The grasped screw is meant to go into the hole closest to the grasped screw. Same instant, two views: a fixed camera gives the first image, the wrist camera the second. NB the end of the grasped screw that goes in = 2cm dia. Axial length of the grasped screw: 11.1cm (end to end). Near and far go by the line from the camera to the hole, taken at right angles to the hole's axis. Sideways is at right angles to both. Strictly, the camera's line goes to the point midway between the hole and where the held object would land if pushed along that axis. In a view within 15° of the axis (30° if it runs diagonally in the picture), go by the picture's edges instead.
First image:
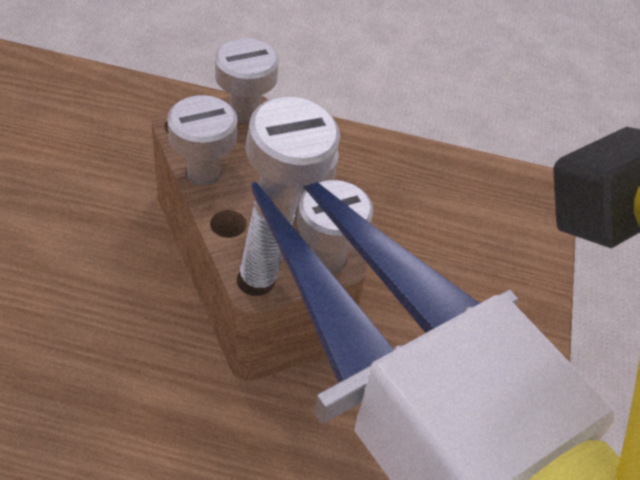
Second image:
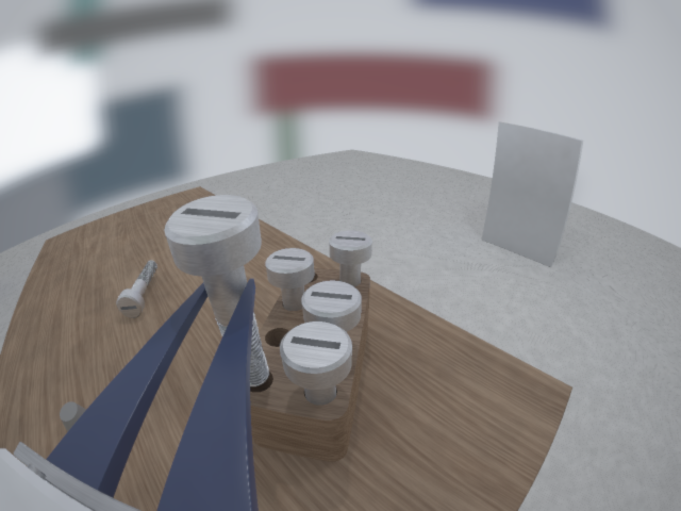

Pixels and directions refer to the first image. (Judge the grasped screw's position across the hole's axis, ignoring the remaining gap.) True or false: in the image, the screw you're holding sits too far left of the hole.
False
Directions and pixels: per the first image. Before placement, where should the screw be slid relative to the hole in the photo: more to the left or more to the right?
It should be slid more to the left.
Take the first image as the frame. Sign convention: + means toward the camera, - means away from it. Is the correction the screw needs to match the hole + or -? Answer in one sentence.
The correction is -.
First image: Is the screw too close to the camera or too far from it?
Too close
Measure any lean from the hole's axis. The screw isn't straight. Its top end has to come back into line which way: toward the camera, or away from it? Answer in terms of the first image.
away
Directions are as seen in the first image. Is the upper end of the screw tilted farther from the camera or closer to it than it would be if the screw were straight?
closer
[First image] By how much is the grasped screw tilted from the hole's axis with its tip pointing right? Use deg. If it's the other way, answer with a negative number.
-6
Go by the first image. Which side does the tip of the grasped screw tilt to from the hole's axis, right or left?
Left
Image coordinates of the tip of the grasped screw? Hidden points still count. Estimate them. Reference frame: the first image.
(258, 272)
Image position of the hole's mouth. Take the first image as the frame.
(255, 280)
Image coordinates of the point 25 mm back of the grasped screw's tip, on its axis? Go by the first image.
(265, 245)
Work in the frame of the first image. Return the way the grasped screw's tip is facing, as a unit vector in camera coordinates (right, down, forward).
[-0.20, 0.57, 0.79]
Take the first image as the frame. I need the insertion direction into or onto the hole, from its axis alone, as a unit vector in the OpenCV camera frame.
[-0.09, 0.64, 0.76]
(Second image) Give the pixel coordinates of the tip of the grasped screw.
(254, 373)
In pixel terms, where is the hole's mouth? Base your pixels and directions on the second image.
(257, 379)
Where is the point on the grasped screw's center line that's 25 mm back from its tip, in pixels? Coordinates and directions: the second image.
(246, 350)
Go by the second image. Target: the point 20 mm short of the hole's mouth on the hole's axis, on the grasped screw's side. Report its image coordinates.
(251, 360)
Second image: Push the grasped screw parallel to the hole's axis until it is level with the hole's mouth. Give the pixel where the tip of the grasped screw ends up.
(257, 382)
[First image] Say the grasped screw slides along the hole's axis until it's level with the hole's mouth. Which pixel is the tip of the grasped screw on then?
(257, 283)
